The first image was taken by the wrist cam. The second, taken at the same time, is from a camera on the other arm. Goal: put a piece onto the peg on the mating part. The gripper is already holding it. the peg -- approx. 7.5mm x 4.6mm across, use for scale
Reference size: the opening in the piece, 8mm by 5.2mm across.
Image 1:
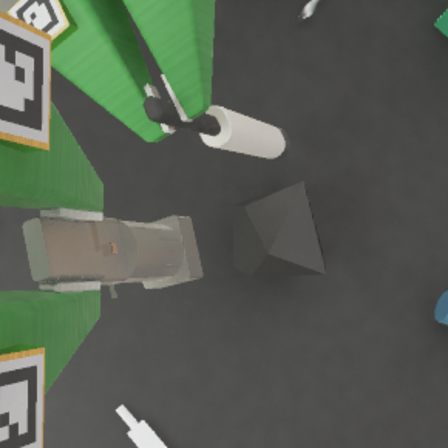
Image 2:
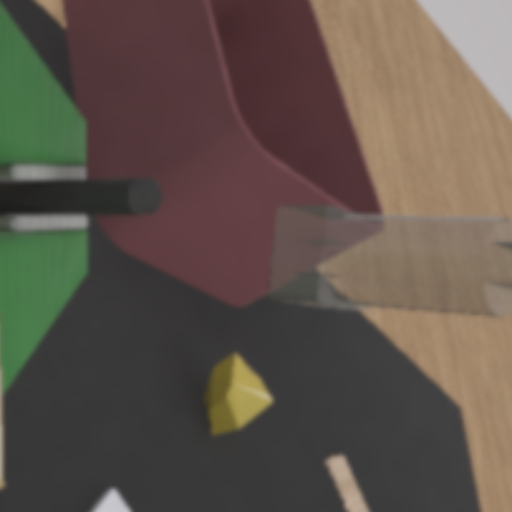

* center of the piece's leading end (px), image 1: (174, 253)
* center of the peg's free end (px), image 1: (151, 108)
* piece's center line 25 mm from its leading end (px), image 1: (127, 251)
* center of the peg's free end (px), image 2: (150, 196)
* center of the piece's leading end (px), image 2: (299, 257)
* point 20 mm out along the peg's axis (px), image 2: (300, 194)
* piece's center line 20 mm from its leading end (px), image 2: (423, 263)
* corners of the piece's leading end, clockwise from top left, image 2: (276, 204), (330, 220), (321, 307), (266, 298)
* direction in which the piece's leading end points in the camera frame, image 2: [-0.74, -0.06, 0.67]
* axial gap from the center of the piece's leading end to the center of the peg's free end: 2.3 mm
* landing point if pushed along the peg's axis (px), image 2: (286, 257)
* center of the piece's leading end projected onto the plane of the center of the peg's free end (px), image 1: (178, 252)
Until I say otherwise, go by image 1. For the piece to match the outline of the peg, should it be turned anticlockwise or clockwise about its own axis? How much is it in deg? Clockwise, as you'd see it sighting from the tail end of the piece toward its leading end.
anticlockwise, 10°
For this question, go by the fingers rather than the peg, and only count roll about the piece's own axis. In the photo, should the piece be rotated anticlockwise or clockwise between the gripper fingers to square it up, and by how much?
It should be rotated 16° clockwise between the fingers.
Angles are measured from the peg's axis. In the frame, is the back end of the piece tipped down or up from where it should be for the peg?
up
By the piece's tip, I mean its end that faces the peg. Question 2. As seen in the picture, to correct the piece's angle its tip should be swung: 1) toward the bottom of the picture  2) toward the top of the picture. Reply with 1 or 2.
2
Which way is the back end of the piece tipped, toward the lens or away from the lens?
Away from the lens
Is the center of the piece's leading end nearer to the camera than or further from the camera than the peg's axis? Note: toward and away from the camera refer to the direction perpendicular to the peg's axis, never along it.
nearer
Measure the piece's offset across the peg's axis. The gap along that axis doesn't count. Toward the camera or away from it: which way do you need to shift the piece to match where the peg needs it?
Away
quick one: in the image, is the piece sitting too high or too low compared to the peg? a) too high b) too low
b
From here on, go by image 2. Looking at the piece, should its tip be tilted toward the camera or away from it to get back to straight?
toward
